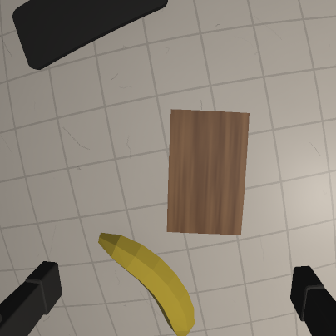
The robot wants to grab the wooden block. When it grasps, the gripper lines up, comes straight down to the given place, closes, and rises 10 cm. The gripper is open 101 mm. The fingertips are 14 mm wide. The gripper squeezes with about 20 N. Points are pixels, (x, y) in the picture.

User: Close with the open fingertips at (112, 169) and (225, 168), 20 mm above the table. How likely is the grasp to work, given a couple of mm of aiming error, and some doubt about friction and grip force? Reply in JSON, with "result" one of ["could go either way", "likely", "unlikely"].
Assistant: {"result": "unlikely"}
